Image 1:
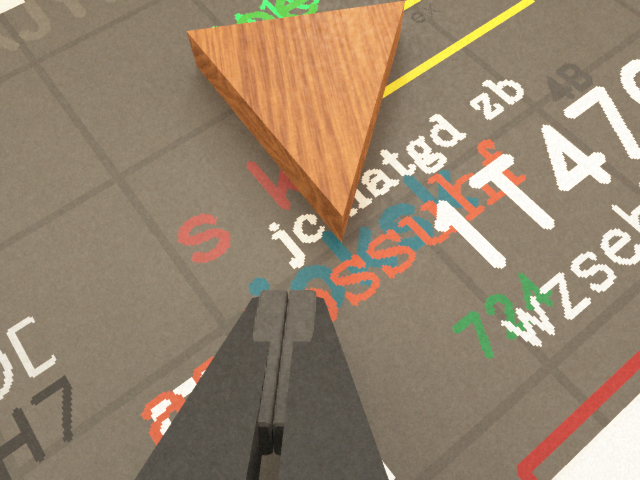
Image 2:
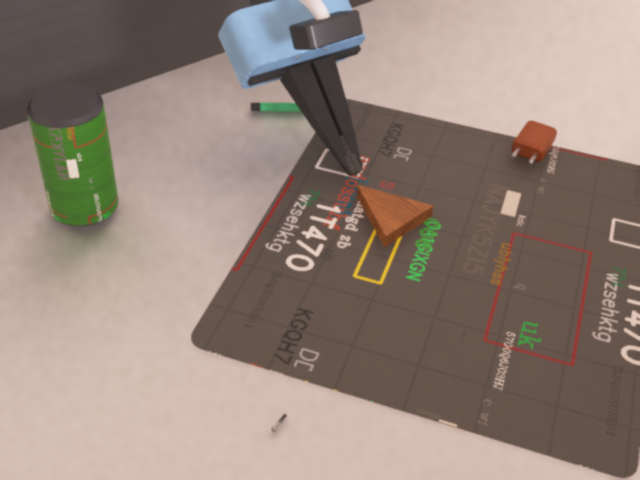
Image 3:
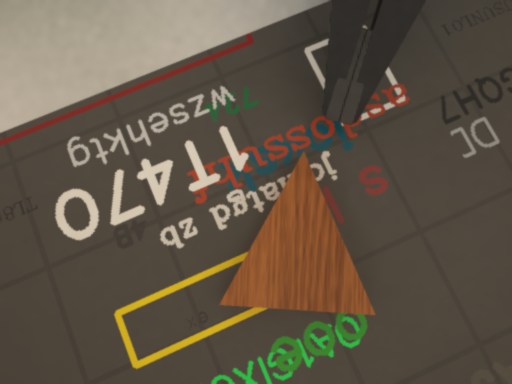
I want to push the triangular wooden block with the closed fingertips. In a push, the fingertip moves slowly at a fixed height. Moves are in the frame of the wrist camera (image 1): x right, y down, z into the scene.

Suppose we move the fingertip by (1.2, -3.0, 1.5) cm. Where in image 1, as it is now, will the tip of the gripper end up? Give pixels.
(337, 183)

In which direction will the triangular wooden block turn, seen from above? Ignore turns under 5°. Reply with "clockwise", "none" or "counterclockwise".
counterclockwise
